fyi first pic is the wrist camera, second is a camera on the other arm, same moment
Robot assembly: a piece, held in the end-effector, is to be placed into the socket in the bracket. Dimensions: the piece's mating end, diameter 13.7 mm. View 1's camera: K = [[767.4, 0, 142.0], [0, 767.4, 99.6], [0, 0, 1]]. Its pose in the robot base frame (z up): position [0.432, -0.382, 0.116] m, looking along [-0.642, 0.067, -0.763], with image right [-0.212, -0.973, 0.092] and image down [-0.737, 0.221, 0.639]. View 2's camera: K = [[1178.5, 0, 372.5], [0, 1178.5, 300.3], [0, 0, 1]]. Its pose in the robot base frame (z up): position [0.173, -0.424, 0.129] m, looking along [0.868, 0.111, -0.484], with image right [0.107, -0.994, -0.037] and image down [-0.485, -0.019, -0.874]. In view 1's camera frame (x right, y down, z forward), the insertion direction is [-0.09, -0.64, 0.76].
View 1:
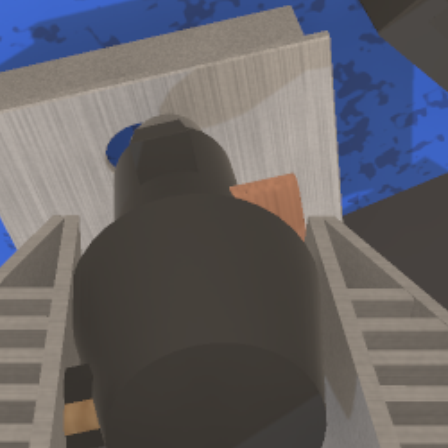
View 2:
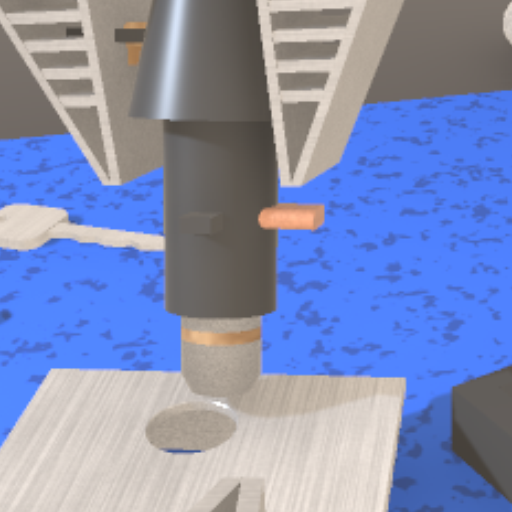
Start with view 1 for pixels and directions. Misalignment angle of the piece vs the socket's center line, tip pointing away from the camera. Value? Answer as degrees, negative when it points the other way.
19

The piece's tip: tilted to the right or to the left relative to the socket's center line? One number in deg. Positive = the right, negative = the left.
0

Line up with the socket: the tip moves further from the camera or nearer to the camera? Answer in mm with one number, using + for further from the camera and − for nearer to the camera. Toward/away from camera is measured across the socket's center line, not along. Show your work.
View 1: tip at (166, 143), socket at (147, 153)
View 2: tip at (221, 388), socket at (192, 426)
Let g be the gap along the axis, d the offset away from view 1's camera, and s the offset to the right in view 1
s ≈ 3.8 mm
In view 1 it looks -1.4 mm out along the axis: 0.7 g + 0.72 d - 0.01 s = -1.4
In view 2 it looks 5.6 mm out along the axis: 0.83 g - 0.52 d - 0.22 s = 5.6
Solving: g = 4.1 mm, d = -5.9 mm
=> 5.9

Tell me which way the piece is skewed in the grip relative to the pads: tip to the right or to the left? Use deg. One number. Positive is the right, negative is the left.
-3

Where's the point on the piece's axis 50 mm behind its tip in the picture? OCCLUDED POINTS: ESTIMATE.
(197, 325)

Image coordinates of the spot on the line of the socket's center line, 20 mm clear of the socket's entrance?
(158, 237)

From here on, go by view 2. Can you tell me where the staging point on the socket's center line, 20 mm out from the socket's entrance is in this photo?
(178, 324)

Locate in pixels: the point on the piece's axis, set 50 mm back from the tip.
(220, 95)

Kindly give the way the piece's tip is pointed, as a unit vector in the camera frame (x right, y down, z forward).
[-0.02, 0.98, 0.19]

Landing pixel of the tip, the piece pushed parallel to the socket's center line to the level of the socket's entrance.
(223, 408)

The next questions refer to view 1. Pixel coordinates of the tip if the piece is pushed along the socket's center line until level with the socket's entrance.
(164, 127)

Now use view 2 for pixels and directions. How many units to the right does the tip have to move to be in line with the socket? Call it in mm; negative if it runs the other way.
-5.8
